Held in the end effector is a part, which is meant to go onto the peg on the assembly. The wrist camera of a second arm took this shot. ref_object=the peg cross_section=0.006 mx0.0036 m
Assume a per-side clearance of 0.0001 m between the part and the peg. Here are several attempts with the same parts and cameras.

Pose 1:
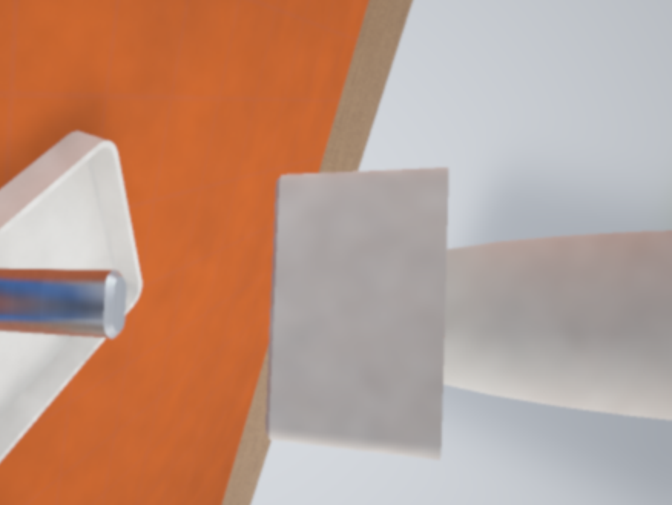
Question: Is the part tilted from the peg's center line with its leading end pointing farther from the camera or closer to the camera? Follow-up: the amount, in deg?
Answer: 0°
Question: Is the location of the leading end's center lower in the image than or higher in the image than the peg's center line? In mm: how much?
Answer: 0 mm
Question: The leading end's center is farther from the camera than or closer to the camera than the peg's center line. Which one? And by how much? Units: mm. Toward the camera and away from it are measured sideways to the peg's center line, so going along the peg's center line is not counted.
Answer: 0 mm
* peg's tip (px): (119,304)

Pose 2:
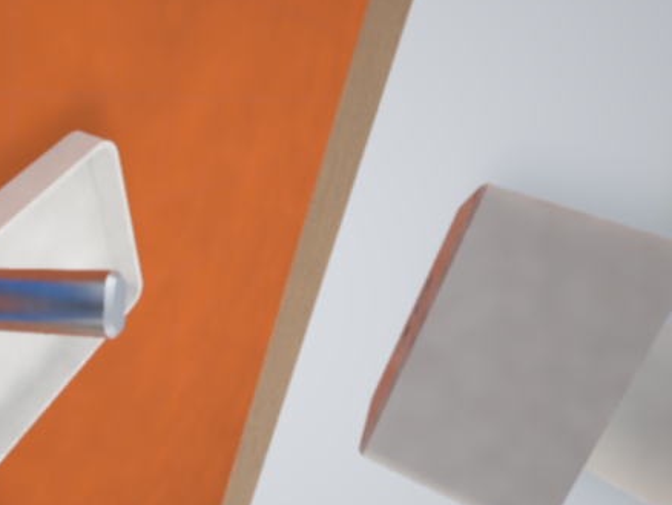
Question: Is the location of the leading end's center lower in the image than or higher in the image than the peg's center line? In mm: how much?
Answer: 0 mm
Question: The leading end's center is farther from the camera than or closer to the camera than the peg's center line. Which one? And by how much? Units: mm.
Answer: closer, 1 mm
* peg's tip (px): (119,304)

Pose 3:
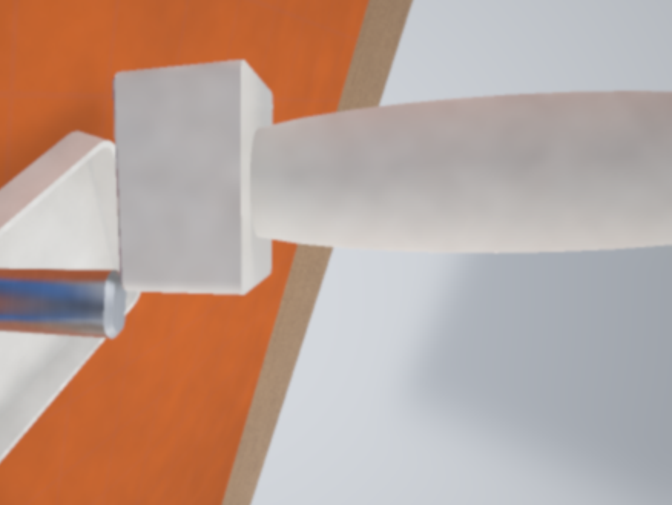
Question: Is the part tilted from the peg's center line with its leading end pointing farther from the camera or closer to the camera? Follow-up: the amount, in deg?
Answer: closer, 2°
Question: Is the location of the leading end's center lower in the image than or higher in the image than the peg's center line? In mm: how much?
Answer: higher, 11 mm
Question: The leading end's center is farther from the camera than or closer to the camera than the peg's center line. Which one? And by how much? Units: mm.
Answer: farther, 5 mm
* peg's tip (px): (119,304)

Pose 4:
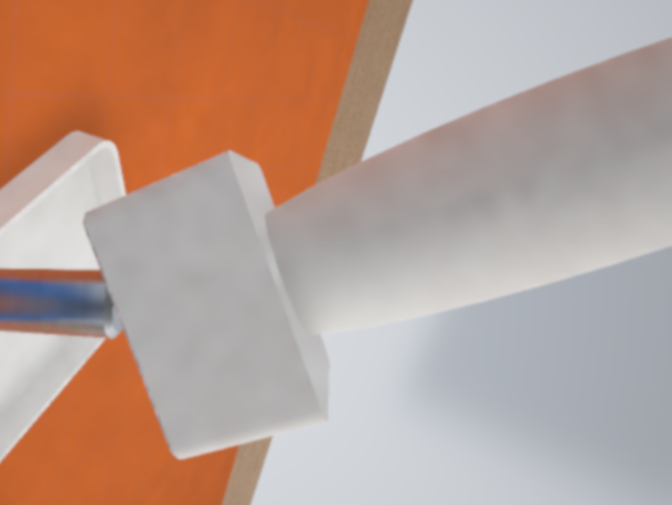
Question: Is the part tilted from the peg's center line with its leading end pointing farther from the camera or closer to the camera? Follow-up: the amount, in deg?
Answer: closer, 1°
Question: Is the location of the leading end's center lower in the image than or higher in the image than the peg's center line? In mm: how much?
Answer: lower, 1 mm
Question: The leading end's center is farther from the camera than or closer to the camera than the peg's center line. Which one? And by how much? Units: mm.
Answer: closer, 3 mm
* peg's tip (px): (119,304)

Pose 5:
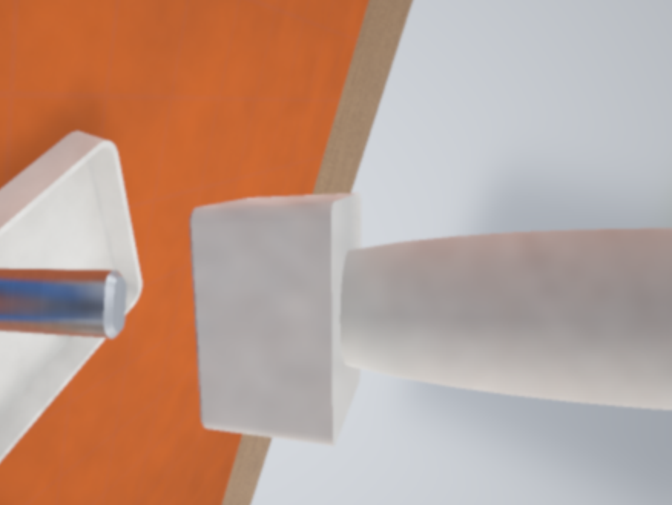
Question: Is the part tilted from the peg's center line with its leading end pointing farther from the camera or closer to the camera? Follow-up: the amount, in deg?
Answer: farther, 4°
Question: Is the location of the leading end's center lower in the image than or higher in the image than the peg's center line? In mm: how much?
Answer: 0 mm
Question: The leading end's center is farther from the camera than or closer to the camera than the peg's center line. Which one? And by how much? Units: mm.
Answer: farther, 4 mm
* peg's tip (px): (119,304)

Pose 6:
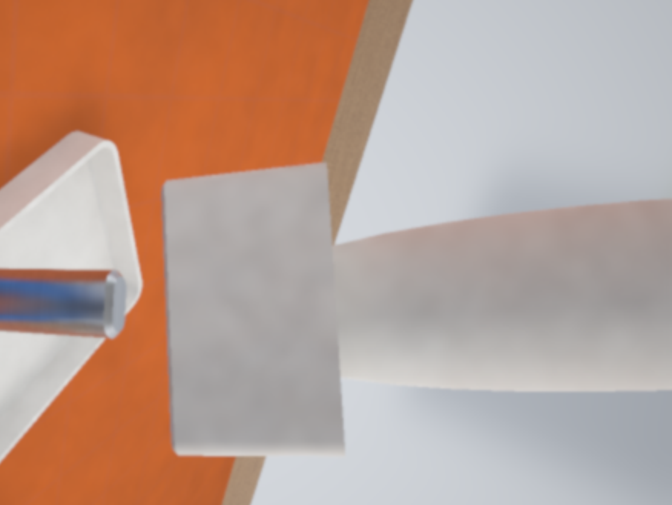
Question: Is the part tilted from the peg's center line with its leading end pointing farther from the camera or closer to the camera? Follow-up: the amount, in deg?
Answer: closer, 6°
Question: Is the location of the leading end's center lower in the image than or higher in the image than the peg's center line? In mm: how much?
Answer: lower, 1 mm
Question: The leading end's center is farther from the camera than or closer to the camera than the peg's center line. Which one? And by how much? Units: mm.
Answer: closer, 4 mm
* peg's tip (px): (119,304)

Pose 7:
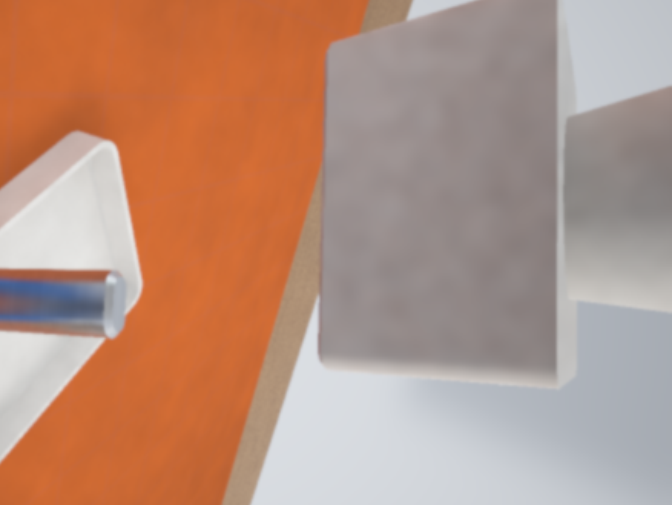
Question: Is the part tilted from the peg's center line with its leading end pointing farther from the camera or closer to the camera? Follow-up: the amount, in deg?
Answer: farther, 17°
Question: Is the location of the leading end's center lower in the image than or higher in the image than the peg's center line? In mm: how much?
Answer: higher, 6 mm
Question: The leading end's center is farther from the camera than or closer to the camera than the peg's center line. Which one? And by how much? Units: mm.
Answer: closer, 6 mm
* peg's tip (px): (119,304)

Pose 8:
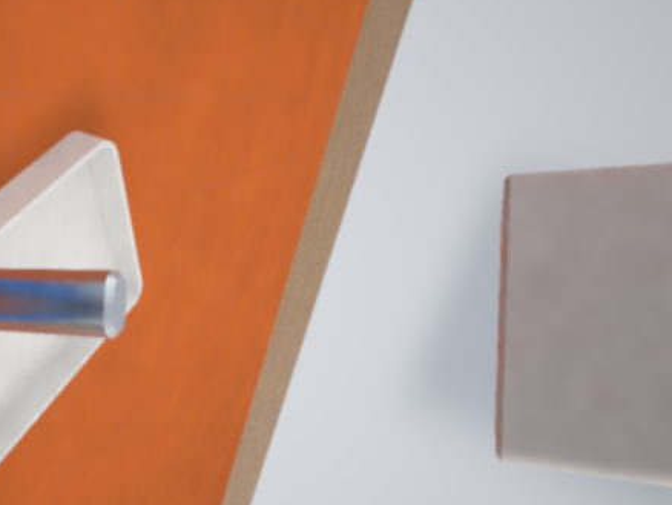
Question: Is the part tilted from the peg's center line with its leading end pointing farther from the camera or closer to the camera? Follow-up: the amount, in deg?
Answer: farther, 9°
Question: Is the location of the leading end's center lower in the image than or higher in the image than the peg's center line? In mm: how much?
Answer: 0 mm
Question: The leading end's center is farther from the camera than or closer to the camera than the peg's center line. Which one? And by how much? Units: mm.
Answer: farther, 2 mm
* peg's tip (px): (119,304)
